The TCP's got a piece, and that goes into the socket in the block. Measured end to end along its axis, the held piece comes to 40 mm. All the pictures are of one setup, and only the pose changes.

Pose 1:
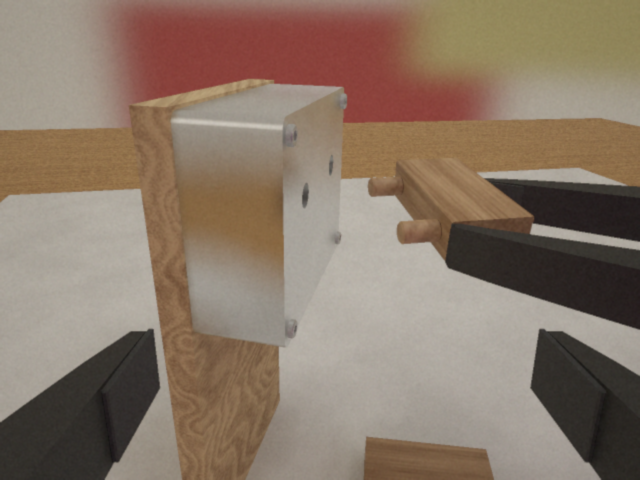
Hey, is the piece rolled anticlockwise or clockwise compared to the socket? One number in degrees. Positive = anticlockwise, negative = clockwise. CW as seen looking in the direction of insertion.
+4
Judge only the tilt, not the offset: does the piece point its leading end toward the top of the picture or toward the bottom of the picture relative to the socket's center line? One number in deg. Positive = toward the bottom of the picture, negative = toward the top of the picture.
+8
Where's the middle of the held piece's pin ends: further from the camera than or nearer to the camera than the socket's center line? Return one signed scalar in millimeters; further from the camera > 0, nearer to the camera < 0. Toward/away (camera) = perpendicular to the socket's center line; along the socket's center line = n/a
+3.0
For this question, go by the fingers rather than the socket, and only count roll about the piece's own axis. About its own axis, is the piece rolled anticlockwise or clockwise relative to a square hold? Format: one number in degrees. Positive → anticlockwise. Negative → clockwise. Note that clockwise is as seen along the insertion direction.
+5
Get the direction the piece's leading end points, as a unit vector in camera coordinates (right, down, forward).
[-0.99, 0.07, -0.13]

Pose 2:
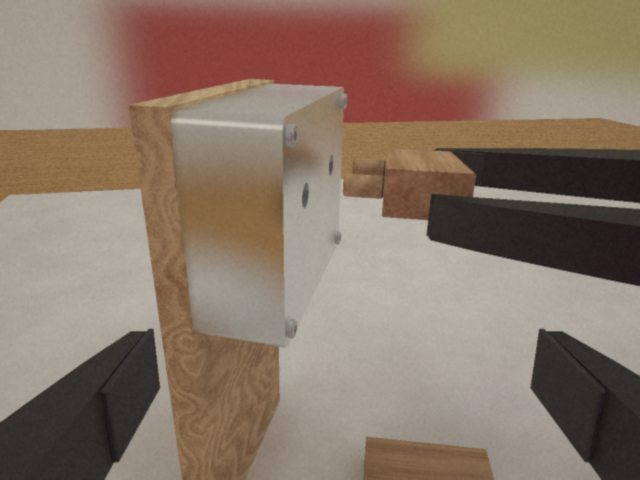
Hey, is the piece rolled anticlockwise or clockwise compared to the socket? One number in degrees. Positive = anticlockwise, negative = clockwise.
-6
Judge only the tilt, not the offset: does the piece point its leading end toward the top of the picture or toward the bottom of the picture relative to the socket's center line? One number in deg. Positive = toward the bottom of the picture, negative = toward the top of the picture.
+1
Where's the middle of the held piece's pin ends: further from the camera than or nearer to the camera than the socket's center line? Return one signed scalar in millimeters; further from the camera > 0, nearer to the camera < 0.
+6.0
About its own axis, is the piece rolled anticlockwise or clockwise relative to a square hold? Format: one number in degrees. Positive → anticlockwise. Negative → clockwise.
-6
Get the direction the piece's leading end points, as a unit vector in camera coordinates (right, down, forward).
[-0.99, -0.08, 0.13]

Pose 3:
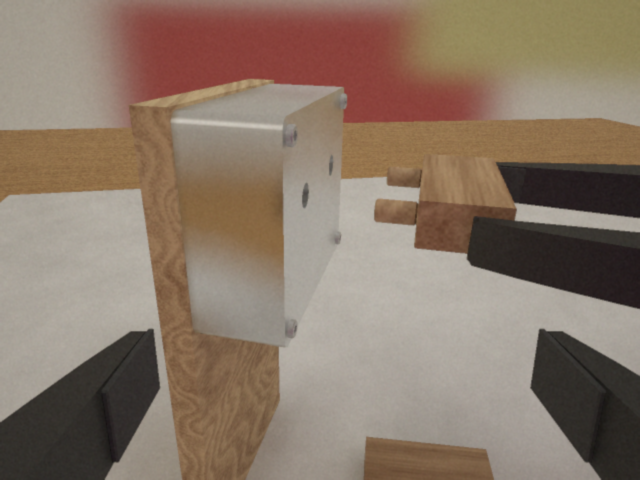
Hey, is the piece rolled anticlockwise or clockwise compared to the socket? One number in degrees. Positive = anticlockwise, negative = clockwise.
0
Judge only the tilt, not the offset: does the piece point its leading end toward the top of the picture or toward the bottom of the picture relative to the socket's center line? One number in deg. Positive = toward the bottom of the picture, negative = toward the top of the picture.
+1
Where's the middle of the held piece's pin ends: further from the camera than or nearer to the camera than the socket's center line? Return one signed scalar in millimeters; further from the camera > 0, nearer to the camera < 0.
+0.6
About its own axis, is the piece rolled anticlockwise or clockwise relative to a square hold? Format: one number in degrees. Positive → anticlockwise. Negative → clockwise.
0
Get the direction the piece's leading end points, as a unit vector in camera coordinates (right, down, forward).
[-0.97, -0.10, 0.20]

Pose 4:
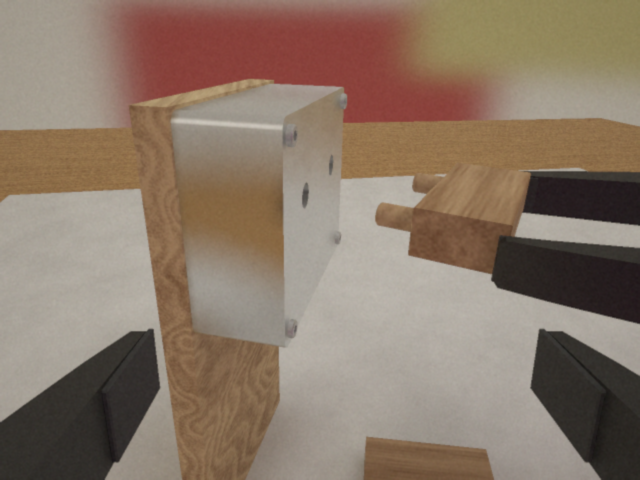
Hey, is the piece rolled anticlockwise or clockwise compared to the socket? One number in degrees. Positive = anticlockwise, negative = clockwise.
0
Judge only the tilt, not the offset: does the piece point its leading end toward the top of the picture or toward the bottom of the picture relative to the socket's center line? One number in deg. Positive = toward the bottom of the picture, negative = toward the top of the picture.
-4
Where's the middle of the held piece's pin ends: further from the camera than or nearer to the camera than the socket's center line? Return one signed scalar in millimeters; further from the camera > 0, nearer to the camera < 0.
+0.5
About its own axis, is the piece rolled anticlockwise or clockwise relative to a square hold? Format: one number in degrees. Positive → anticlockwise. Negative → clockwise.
0
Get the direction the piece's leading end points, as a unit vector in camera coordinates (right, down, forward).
[-0.89, -0.21, 0.41]

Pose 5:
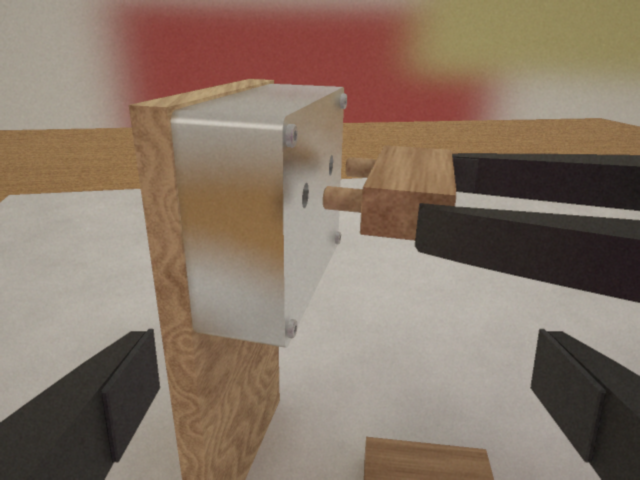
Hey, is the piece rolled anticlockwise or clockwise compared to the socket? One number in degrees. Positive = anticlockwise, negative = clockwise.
0
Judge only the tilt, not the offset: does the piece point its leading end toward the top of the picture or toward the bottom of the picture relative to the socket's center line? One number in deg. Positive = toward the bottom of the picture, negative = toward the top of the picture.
0
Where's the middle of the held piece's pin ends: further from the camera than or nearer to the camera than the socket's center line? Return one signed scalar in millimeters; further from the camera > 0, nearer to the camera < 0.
0.0
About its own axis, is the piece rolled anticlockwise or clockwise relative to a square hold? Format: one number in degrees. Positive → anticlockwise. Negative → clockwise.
0
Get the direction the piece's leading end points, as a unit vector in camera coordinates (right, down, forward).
[-0.97, -0.11, 0.20]

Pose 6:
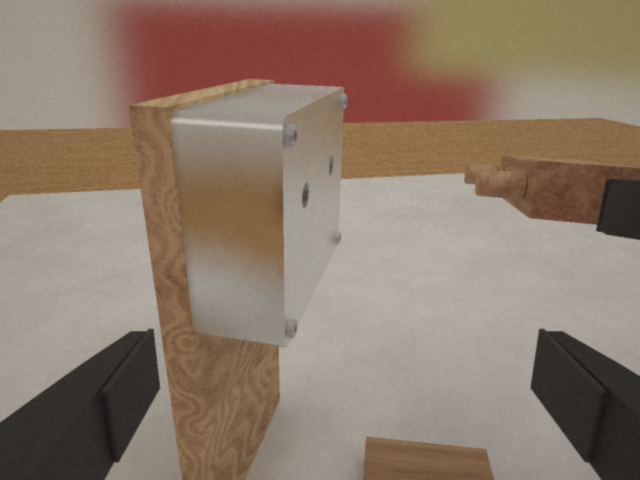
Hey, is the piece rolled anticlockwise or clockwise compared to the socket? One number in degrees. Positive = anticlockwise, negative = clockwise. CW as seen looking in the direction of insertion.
-11
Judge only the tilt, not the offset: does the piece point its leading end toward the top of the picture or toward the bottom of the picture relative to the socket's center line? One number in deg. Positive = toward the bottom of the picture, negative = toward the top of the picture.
0
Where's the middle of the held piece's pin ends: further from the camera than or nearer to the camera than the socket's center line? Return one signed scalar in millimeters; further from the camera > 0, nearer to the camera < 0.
-5.1
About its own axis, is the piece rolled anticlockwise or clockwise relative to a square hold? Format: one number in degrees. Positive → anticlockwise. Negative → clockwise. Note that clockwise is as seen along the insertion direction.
0
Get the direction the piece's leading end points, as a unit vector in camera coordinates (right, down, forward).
[-0.97, -0.11, 0.20]
